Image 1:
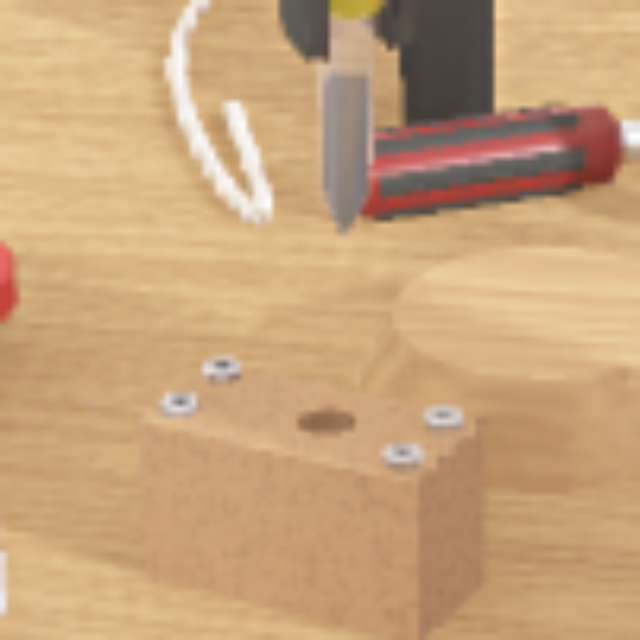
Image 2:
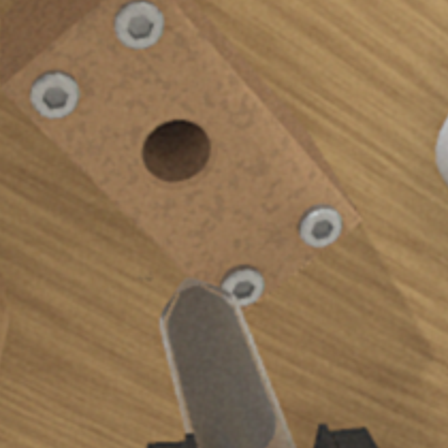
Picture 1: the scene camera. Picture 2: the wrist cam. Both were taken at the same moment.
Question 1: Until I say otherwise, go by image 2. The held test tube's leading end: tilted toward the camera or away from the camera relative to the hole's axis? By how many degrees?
Away, 5°
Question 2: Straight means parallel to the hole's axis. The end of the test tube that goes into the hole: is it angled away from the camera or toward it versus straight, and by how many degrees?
Away from the camera, 5°
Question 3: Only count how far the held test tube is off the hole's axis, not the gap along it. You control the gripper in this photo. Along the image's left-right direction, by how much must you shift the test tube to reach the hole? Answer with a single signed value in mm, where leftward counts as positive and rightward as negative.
-3.7 mm
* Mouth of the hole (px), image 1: [327, 418]
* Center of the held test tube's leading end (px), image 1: [344, 233]
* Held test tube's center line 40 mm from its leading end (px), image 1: [349, 18]
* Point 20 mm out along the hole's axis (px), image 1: [324, 314]
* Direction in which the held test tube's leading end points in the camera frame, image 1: [-0.01, 0.79, 0.61]
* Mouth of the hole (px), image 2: [177, 153]
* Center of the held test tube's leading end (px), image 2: [189, 285]
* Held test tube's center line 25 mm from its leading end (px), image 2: [229, 408]
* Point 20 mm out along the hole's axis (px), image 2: [201, 221]
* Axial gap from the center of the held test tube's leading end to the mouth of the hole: 34.5 mm
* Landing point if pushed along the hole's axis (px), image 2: [151, 155]
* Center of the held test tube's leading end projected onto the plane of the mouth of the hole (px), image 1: [347, 414]
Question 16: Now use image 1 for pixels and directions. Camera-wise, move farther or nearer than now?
Nearer
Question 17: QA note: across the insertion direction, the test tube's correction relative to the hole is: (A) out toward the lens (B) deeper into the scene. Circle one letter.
A
